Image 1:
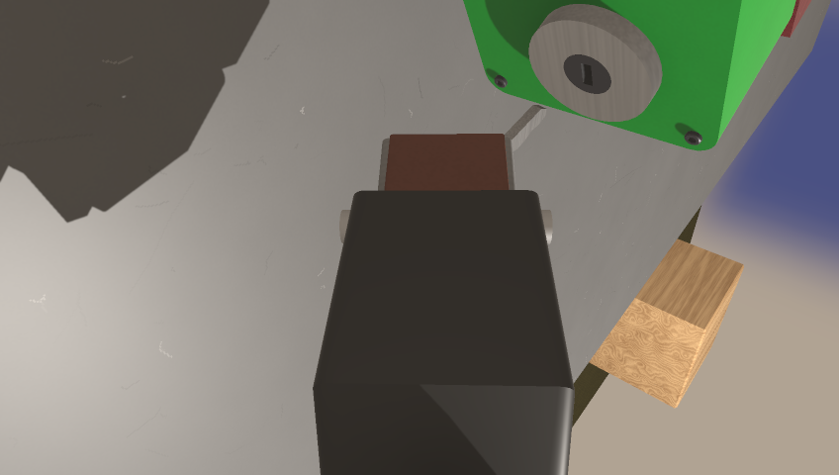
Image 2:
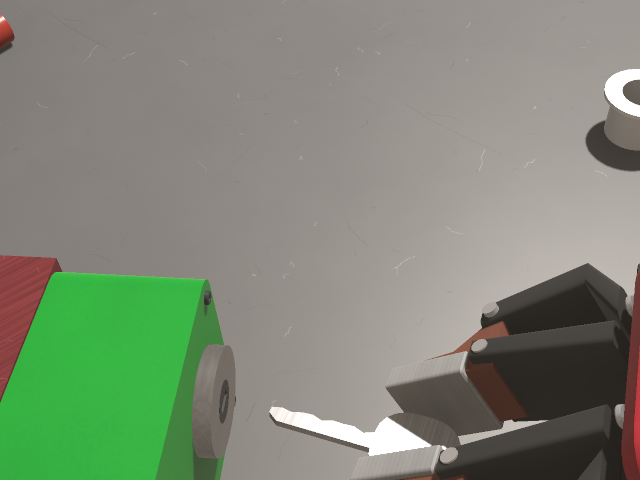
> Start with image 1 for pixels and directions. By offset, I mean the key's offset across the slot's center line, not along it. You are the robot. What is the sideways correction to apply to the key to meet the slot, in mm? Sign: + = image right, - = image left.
+3.9 mm
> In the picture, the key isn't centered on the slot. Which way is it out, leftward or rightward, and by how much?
Leftward, 3.9 mm
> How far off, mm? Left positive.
3.9 mm
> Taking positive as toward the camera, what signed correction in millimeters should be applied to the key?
+2.4 mm
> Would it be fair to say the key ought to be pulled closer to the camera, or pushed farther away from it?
pulled
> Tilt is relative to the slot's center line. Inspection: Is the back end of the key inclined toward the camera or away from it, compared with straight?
The back end is inclined 12° toward the camera.
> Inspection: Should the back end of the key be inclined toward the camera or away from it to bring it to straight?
The back end should be inclined 12° away from the camera.
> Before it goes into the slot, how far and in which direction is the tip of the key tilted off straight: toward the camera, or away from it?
12° away from the camera
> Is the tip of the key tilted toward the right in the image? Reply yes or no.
yes
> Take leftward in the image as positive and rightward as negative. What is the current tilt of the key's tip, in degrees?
-6°
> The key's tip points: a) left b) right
b
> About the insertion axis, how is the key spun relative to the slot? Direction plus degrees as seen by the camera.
CW 10°
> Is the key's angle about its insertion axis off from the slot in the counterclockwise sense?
No.
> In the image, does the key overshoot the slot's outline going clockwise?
Yes.
